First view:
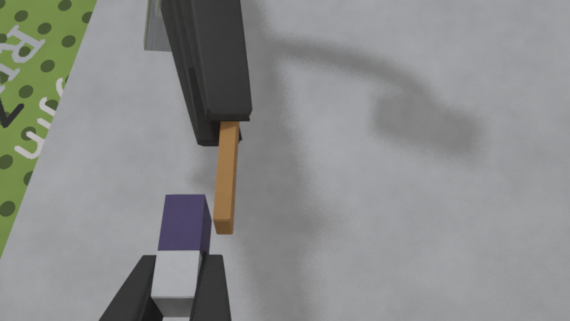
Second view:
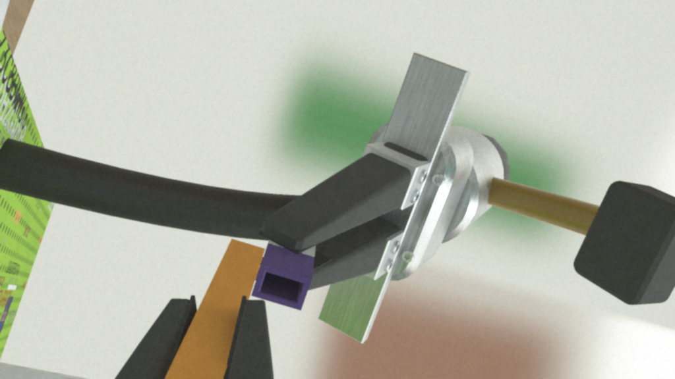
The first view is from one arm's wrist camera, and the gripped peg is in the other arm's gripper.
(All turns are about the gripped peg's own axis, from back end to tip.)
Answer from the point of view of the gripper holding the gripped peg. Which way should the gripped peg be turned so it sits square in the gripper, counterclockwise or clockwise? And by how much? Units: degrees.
17° counterclockwise

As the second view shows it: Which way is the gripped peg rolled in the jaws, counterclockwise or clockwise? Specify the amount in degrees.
17° clockwise

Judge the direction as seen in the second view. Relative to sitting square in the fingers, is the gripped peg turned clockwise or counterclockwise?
clockwise
